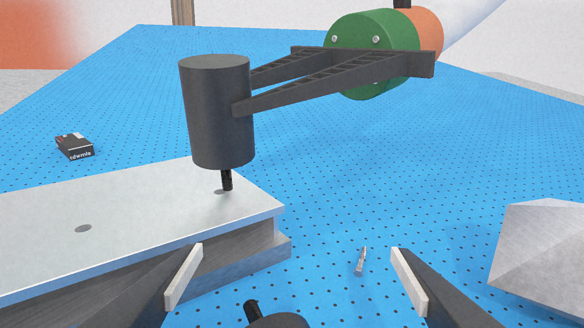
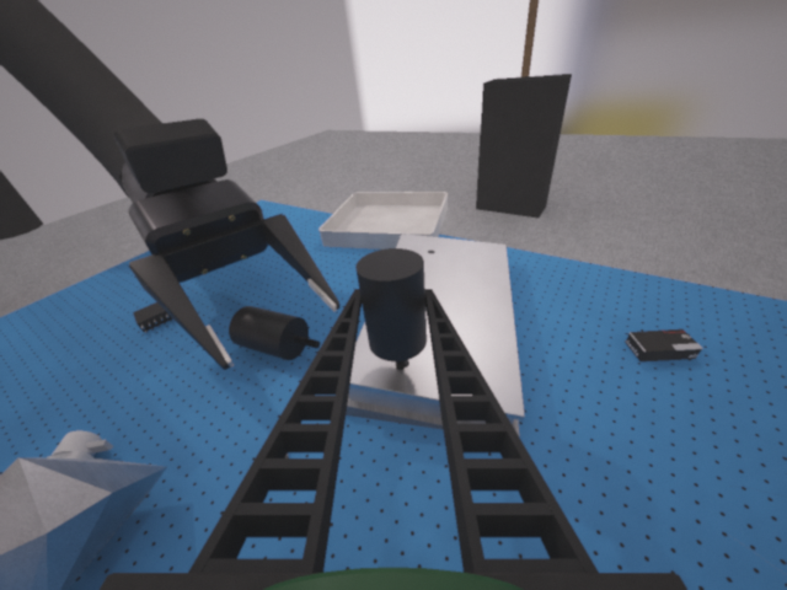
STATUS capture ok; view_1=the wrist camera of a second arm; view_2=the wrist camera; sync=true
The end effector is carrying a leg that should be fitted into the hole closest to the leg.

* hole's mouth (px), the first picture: [219, 191]
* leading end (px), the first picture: [227, 188]
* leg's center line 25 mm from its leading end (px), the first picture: [223, 149]
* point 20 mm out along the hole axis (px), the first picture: [217, 158]
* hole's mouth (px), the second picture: [403, 363]
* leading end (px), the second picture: [400, 367]
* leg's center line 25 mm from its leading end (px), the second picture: [397, 335]
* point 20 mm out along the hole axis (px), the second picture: [404, 340]
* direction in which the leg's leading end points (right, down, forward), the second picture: [0.09, 0.83, 0.55]
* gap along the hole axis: 1.1 mm
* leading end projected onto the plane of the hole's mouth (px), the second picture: [400, 368]
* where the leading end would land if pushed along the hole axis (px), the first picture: [227, 190]

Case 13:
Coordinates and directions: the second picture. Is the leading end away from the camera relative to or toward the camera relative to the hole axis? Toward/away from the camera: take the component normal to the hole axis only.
toward

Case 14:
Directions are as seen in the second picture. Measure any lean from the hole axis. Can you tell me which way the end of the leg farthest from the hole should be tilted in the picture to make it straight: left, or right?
Right

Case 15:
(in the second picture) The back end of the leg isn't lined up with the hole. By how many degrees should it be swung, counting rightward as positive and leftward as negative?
+5.3°

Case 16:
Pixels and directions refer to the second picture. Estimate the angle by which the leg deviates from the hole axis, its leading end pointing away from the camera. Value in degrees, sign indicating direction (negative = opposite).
-5.0

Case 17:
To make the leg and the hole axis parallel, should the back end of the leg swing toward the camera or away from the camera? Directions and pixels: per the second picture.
toward
